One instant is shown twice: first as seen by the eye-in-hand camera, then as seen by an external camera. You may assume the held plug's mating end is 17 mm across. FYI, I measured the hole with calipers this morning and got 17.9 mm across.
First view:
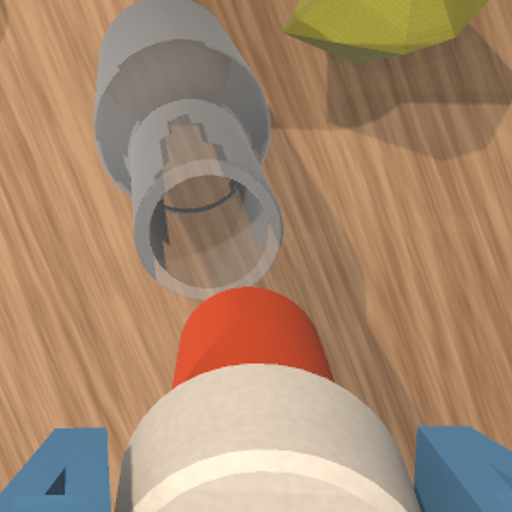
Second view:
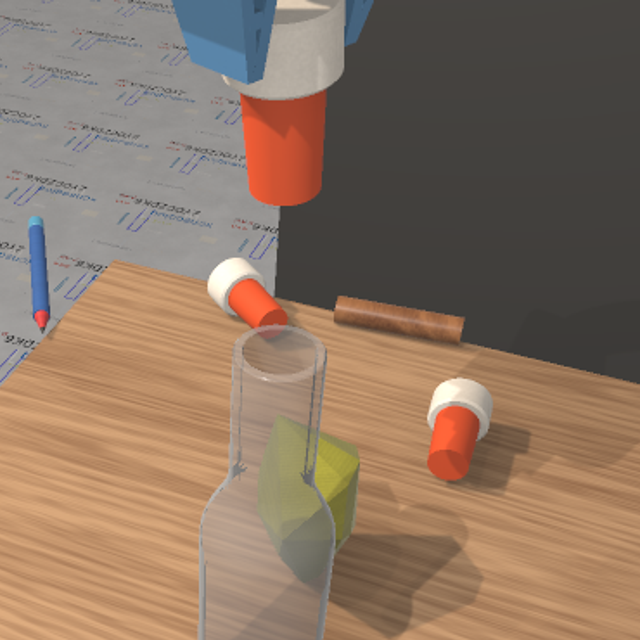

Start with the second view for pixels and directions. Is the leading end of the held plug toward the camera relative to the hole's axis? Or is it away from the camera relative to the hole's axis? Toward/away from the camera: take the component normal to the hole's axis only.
away

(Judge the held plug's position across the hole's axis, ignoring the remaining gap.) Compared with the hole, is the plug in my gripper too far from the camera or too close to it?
It's too far from the camera.

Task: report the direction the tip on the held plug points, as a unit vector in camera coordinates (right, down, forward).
[0.08, 0.73, 0.68]

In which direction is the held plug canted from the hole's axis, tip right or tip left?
right

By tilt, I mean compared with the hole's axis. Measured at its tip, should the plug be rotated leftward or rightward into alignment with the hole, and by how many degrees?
Leftward, 4°

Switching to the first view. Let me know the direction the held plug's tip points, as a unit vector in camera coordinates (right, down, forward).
[0.12, -0.16, 0.98]

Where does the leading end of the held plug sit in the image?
[249, 354]

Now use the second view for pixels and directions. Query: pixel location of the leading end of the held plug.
[285, 186]

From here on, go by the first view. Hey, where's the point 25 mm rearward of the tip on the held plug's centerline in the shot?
[261, 488]

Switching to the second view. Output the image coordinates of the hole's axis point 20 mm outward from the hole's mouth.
[284, 280]

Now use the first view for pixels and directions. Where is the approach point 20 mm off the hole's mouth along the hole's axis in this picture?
[222, 286]

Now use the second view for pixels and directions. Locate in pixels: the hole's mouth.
[279, 351]

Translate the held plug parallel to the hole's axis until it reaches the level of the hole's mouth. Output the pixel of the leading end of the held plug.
[274, 346]

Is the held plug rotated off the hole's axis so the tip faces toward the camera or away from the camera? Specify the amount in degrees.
away, 3°

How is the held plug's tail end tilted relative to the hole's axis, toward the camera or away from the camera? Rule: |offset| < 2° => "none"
toward

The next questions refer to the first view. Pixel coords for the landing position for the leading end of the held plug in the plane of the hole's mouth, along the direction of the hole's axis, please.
[212, 218]

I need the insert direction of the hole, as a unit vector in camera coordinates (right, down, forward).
[0.03, -0.18, 0.98]

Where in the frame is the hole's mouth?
[208, 232]

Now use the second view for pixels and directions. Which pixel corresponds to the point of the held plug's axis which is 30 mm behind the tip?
[282, 51]

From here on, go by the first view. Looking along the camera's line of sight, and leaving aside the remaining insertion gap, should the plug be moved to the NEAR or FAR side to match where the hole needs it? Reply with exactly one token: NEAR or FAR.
FAR

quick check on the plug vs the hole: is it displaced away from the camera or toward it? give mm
toward the camera, 2 mm
